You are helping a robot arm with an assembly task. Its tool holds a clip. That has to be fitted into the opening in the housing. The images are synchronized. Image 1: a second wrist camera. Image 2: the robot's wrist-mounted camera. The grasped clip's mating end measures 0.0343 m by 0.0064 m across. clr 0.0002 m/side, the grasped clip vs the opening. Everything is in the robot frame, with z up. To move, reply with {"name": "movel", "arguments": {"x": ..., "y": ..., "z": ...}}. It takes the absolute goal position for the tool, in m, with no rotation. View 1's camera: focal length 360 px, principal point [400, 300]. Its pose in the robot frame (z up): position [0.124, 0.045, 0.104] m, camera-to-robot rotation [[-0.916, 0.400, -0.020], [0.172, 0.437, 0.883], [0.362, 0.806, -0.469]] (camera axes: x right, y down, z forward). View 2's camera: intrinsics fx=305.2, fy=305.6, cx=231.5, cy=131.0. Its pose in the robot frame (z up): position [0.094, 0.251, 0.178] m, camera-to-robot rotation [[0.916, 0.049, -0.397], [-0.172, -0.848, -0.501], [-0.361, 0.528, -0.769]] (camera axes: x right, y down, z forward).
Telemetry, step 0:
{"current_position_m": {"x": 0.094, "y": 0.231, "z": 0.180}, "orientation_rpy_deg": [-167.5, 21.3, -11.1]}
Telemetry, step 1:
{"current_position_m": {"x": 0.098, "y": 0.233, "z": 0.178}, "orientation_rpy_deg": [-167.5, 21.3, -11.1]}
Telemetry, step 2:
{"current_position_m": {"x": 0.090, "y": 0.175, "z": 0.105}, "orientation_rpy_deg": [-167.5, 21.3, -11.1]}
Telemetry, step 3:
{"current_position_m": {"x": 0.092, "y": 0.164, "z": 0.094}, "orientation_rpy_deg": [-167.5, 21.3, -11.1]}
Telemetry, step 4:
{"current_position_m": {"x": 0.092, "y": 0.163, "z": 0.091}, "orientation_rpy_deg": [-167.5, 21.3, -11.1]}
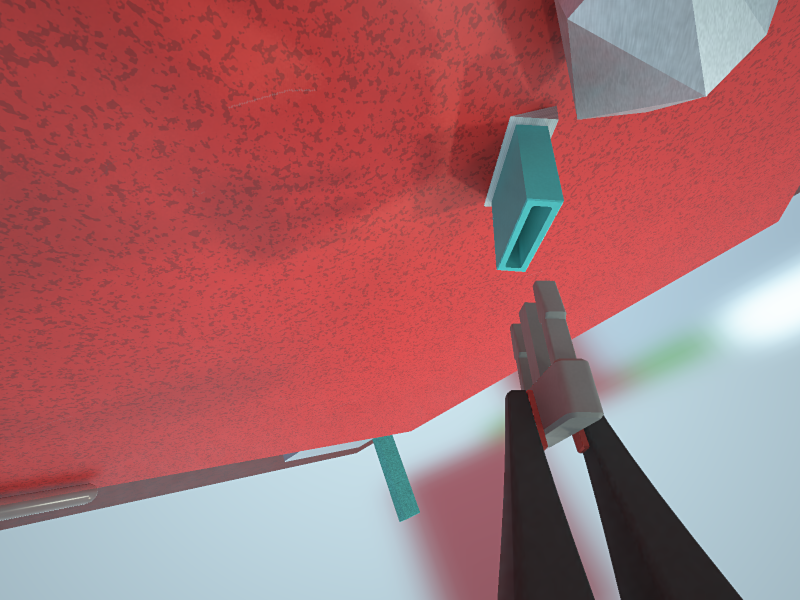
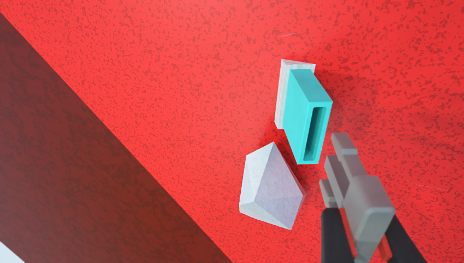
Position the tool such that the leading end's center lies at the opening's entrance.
{"name": "movel", "arguments": {"x": 0.081, "y": 0.160, "z": 0.068}}

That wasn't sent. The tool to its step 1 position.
{"name": "movel", "arguments": {"x": 0.098, "y": 0.233, "z": 0.178}}

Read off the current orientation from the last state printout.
[-167.5, 21.3, -11.1]

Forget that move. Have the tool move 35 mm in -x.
{"name": "movel", "arguments": {"x": 0.057, "y": 0.163, "z": 0.091}}
